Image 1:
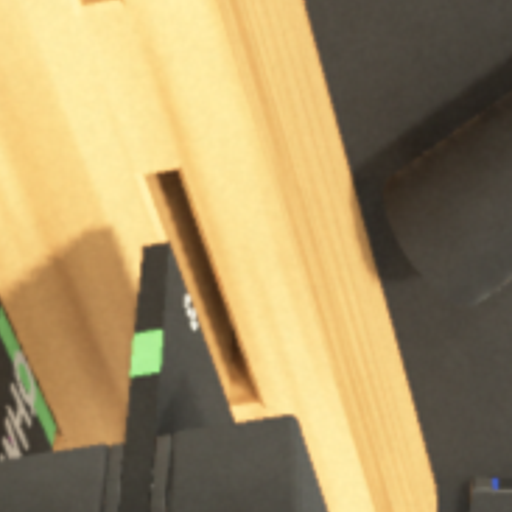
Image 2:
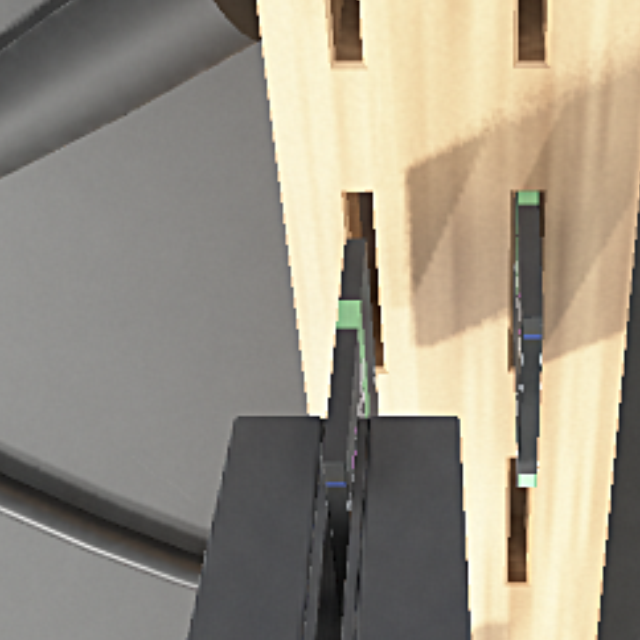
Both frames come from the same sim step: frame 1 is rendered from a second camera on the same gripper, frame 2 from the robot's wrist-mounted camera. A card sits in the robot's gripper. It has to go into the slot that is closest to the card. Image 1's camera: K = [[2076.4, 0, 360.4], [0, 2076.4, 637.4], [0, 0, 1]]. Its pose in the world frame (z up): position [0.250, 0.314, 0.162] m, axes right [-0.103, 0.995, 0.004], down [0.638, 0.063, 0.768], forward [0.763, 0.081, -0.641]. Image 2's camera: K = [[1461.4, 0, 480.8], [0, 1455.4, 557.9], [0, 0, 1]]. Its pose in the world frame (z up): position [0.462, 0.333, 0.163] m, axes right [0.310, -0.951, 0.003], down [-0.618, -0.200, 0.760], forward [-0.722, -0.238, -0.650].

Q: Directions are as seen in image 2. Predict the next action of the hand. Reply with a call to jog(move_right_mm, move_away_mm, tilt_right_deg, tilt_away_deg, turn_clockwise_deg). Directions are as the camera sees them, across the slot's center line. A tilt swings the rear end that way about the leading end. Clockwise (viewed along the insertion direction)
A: jog(0.0, 0.1, 0, 0, 0)
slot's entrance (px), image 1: [204, 298]
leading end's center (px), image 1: [200, 360]
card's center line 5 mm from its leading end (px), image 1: [197, 405]
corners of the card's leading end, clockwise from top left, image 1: [142, 243], [169, 238], [252, 465], [227, 469]
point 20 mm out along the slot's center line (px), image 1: [191, 479]
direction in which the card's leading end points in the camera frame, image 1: [-0.01, -0.77, 0.64]
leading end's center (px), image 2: [363, 328]
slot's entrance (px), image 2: [366, 287]
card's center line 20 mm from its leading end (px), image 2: [351, 461]
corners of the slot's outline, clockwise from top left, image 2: [346, 194], [372, 194], [384, 370], [361, 370]
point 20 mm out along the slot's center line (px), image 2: [356, 413]
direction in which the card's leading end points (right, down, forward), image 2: [0.00, -0.76, 0.65]
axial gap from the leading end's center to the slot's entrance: 7.0 mm
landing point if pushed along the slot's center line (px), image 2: [366, 286]
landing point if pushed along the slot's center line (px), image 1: [204, 300]
